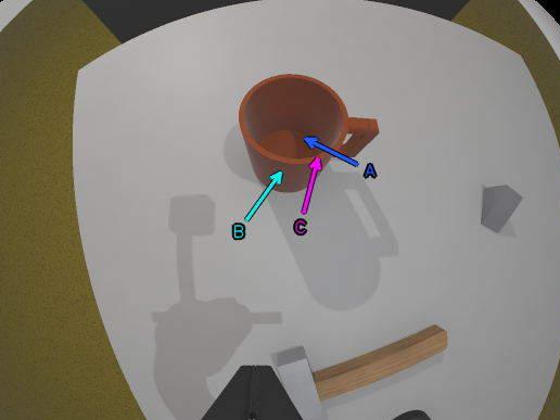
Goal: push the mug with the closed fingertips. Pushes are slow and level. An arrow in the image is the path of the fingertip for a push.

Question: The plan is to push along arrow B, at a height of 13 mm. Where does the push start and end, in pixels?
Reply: From (247, 219) to (280, 173)

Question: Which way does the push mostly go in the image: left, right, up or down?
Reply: up

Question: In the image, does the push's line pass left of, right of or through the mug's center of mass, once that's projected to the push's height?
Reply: Through it

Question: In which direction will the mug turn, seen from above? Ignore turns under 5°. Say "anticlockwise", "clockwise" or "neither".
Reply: neither
